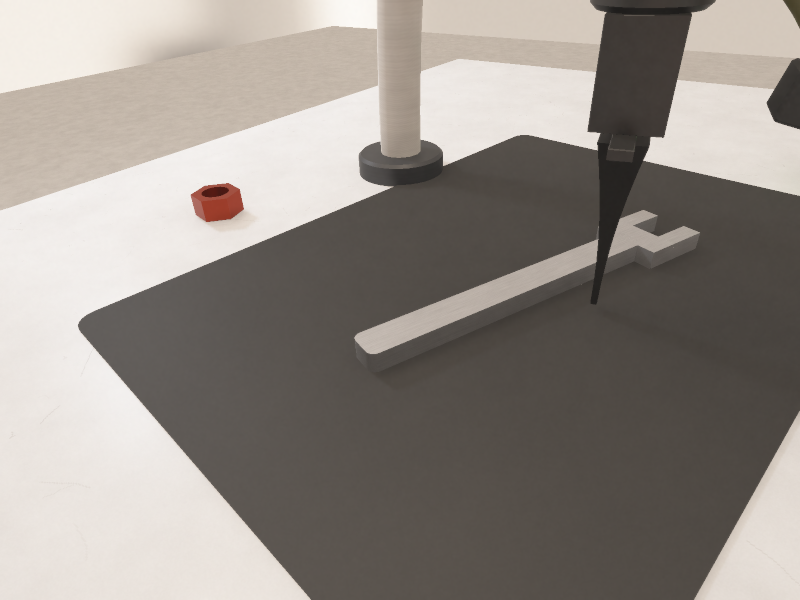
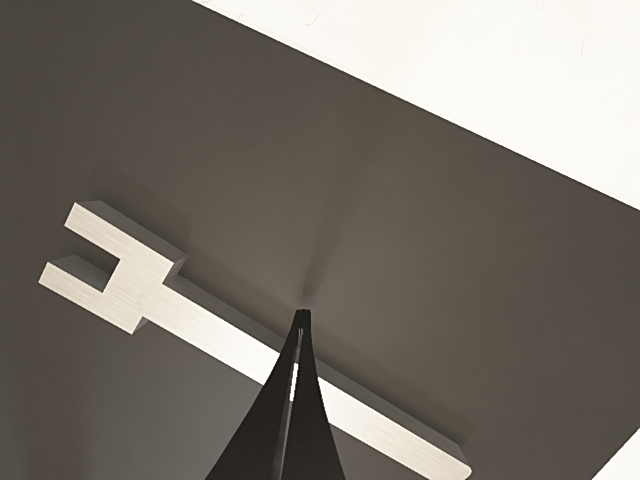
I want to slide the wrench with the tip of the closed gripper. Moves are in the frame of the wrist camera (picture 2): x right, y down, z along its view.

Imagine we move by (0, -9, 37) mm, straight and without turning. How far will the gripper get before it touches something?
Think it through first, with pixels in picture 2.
Path of the gripper's tip: (303, 312) to (307, 284)
Height above the table: 6 mm to -32 mm
After 7 mm, a finger hits the table at (305, 303).
Answer: About 7 mm

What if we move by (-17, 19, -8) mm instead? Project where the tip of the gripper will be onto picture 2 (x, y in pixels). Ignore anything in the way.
(272, 351)

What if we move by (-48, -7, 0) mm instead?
(220, 299)
